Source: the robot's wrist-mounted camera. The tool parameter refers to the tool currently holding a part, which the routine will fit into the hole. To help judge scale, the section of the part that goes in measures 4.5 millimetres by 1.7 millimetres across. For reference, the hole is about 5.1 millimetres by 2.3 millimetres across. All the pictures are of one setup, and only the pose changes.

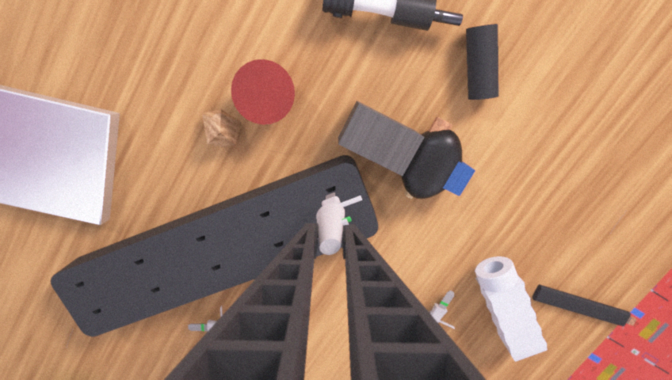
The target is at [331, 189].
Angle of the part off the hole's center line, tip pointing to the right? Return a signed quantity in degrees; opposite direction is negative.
0
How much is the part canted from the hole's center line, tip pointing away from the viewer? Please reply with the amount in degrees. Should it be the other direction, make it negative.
0
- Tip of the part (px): [331, 194]
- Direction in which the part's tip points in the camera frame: [0.00, -0.28, 0.96]

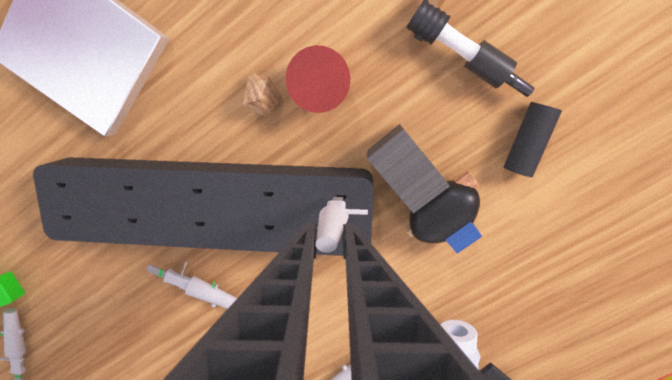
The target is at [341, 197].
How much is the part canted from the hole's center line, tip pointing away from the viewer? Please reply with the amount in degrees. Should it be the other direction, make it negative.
2
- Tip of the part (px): [338, 198]
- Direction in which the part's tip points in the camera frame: [0.08, -0.24, 0.97]

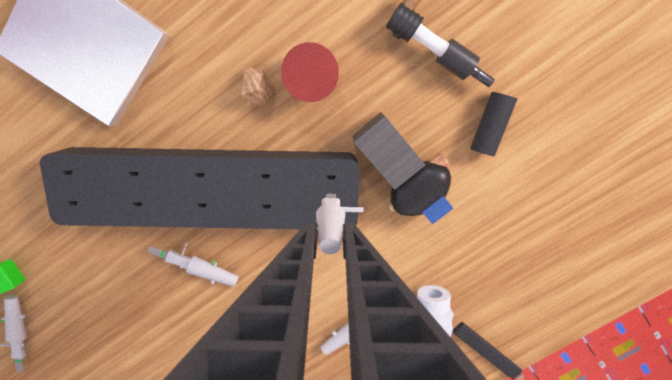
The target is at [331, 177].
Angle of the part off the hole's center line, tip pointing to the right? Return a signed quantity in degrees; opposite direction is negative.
0
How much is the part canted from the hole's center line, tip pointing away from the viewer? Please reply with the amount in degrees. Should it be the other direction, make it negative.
0
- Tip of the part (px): [330, 194]
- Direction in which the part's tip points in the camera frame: [0.00, -0.28, 0.96]

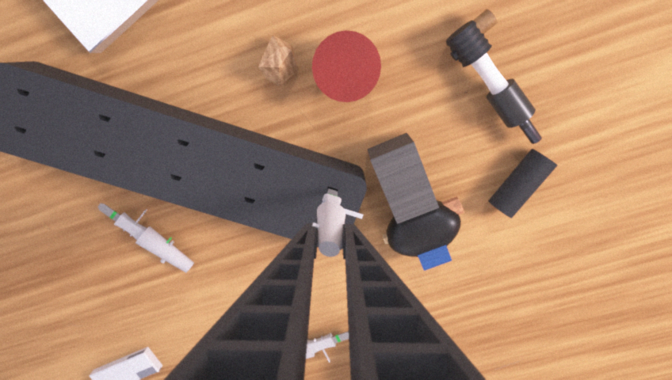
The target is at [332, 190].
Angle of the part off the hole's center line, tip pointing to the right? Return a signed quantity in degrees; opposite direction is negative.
0
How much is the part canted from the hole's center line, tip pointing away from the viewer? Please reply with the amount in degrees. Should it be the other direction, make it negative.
0
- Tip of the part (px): [332, 190]
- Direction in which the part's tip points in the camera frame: [0.02, -0.32, 0.95]

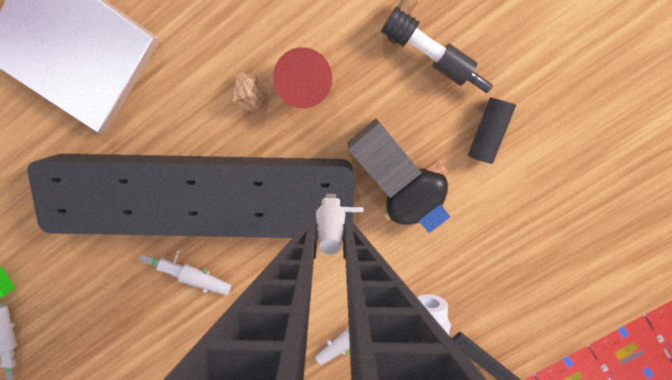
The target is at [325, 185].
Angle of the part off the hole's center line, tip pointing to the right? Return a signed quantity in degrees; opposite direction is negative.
0
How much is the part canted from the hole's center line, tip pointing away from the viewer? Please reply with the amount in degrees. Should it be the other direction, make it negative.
0
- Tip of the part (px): [330, 194]
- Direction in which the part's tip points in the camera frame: [0.00, -0.28, 0.96]

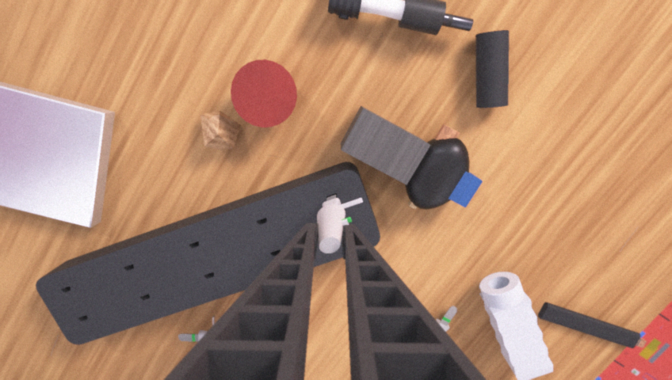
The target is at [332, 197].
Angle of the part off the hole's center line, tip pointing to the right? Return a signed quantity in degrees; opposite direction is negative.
0
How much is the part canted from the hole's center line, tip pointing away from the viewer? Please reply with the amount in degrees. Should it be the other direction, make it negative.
0
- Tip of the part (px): [331, 197]
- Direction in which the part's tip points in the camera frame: [0.01, -0.25, 0.97]

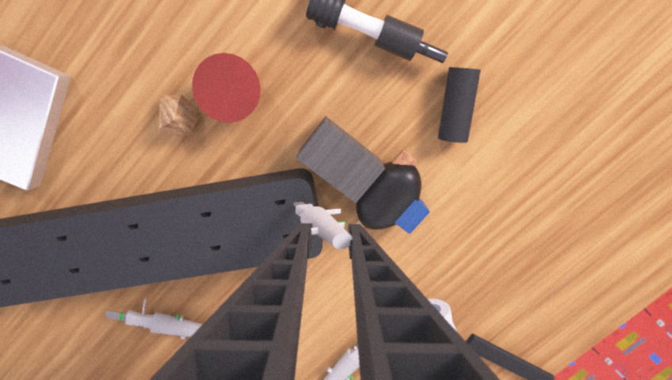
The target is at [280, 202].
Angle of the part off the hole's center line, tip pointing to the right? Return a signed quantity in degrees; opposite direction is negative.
-18
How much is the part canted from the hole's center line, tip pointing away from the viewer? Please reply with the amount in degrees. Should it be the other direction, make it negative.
12
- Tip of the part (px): [297, 203]
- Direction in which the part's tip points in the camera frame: [-0.35, -0.18, 0.92]

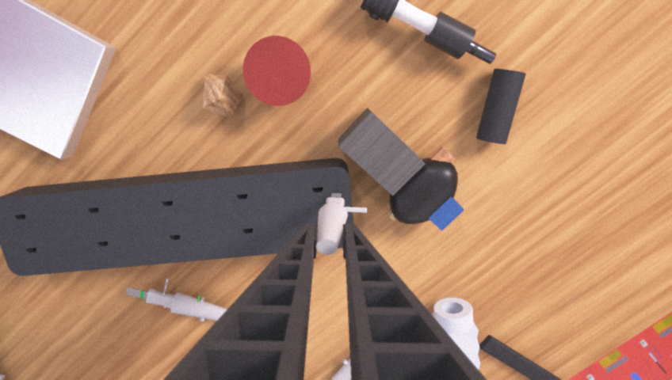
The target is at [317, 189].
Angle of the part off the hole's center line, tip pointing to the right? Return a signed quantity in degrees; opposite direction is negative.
4
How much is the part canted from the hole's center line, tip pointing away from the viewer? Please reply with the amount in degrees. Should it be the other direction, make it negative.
-1
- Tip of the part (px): [336, 194]
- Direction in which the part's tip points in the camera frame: [0.07, -0.29, 0.96]
